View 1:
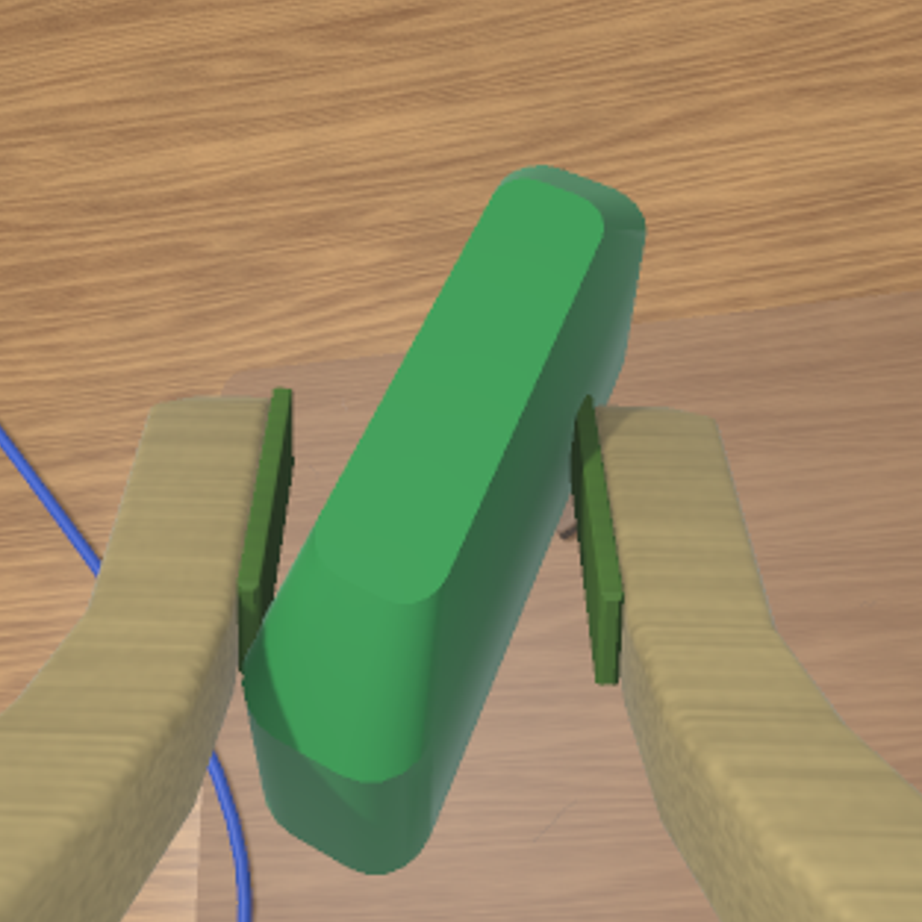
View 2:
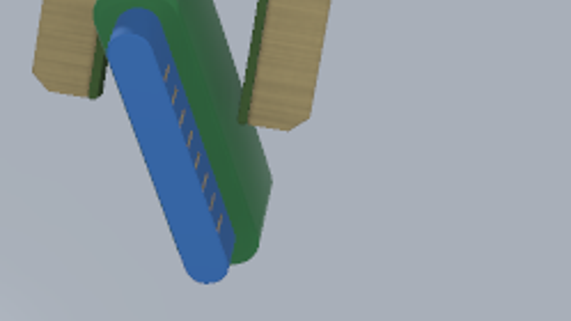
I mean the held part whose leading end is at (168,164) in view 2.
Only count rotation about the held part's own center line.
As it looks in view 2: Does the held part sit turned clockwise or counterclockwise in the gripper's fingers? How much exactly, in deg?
Counterclockwise, 24°

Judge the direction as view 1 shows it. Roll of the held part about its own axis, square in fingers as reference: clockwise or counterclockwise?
Clockwise
